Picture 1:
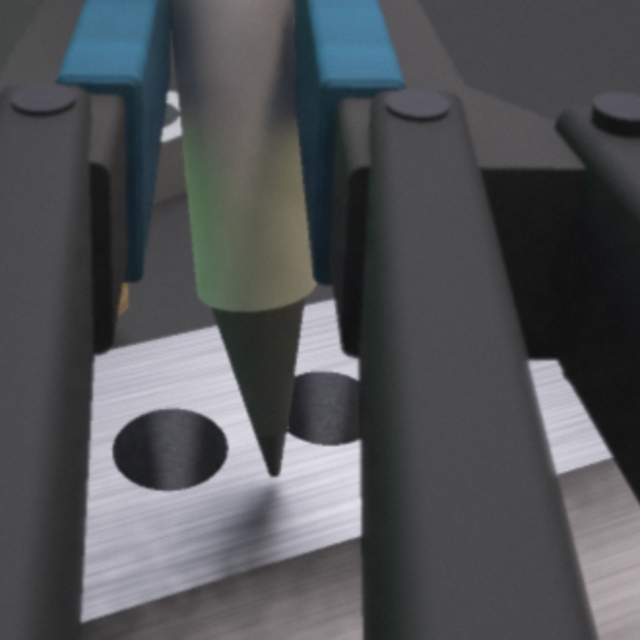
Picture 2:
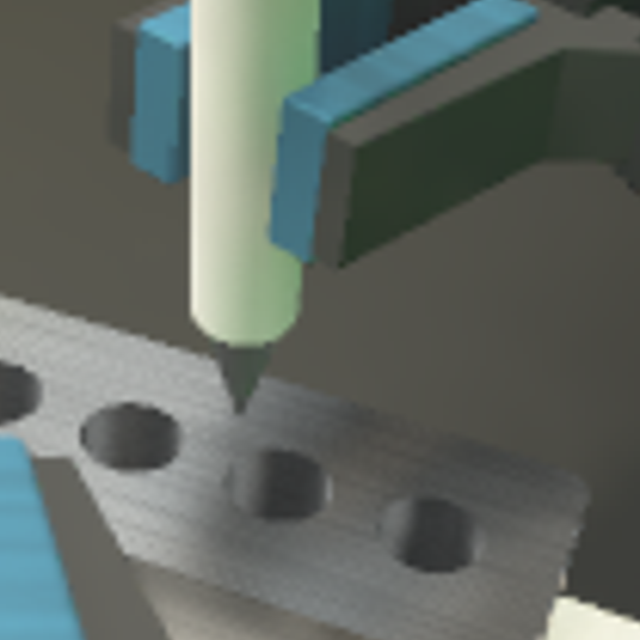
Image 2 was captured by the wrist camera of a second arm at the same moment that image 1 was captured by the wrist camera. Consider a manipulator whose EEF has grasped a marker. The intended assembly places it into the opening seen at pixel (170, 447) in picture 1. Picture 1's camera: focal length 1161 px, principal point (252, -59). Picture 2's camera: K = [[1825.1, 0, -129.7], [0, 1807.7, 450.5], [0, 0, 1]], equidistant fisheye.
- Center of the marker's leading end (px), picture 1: (274, 473)
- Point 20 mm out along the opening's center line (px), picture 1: (170, 303)
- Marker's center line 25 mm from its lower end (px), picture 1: (254, 263)
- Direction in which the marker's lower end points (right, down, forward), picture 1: [0.09, 0.99, 0.10]
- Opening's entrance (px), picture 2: (279, 484)
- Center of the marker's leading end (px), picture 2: (238, 411)
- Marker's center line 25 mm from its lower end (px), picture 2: (245, 289)
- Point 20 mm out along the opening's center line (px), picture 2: (295, 363)
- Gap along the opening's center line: 1 mm
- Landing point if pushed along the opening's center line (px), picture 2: (237, 419)
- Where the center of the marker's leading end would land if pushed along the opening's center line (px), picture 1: (274, 483)

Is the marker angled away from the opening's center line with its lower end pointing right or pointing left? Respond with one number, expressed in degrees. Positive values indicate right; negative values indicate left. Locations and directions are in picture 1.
6

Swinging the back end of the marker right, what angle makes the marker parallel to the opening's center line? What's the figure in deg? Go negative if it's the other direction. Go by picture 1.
6

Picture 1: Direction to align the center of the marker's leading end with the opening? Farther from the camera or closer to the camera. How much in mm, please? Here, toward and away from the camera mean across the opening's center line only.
6 mm farther

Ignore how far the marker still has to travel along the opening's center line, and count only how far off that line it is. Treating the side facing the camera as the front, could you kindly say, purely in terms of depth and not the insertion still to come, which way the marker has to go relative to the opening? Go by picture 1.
Toward the back

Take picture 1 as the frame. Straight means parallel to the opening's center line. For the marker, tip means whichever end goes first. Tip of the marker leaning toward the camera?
Yes

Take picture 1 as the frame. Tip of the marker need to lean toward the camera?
No
